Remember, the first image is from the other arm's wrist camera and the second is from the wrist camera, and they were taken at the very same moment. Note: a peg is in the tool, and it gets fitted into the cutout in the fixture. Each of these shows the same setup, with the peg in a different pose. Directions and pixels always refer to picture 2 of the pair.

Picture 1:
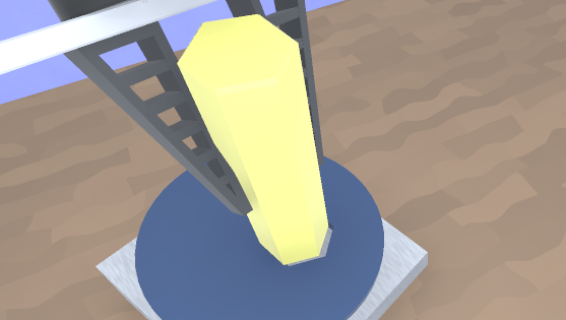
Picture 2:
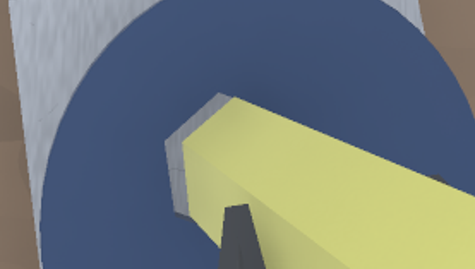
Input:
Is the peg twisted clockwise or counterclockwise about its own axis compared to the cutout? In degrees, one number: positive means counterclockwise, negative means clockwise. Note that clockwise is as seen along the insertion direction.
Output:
-2.7
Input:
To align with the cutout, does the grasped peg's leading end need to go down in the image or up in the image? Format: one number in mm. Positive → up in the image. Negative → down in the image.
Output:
-0.2
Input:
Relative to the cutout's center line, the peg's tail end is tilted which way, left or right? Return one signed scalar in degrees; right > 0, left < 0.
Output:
+5.0
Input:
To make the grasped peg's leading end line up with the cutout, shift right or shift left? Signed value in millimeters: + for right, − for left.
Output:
-2.0
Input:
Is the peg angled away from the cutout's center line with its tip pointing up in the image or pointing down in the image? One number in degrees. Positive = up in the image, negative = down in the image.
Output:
-0.6
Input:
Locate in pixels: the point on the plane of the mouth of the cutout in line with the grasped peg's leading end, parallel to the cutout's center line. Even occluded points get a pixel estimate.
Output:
(238, 163)

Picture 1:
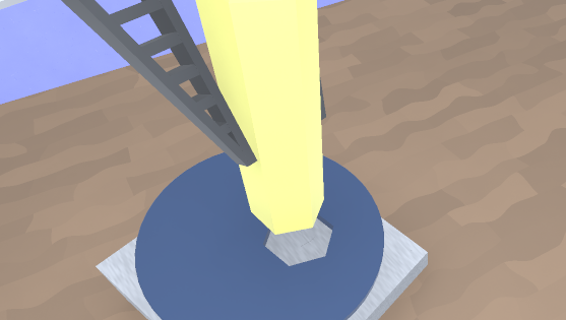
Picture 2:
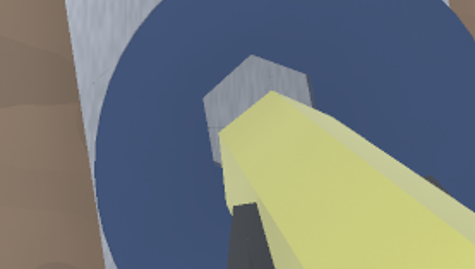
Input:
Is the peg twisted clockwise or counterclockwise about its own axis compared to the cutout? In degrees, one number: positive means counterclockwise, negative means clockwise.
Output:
-3.9
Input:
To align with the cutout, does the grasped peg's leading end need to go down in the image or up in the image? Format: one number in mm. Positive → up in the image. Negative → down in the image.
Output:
+5.5
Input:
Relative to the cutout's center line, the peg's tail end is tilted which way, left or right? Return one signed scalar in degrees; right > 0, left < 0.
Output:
-0.4
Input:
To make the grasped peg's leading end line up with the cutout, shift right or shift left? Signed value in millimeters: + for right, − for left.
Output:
-0.2
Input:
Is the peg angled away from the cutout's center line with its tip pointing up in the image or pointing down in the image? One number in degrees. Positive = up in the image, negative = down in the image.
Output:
+0.3
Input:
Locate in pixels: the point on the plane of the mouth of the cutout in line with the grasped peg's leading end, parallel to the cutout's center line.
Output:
(264, 142)

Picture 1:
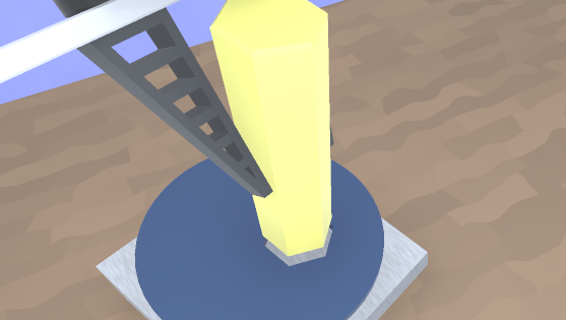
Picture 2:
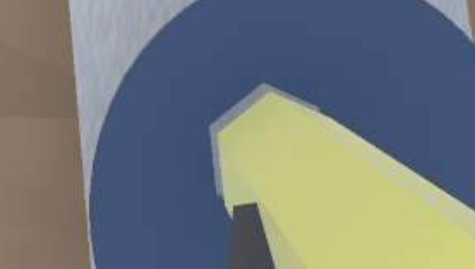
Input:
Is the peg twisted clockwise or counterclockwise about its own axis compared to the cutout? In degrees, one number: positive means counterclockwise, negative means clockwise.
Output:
0.0
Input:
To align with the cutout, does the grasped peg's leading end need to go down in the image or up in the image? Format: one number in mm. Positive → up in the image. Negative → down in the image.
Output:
0.0
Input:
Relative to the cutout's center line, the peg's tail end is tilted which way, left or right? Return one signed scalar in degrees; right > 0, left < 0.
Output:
0.0
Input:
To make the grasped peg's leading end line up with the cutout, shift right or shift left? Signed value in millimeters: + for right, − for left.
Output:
0.0
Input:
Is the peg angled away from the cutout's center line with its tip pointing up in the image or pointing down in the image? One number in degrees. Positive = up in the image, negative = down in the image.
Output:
0.0
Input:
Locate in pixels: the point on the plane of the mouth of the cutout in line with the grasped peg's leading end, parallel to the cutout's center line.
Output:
(271, 153)
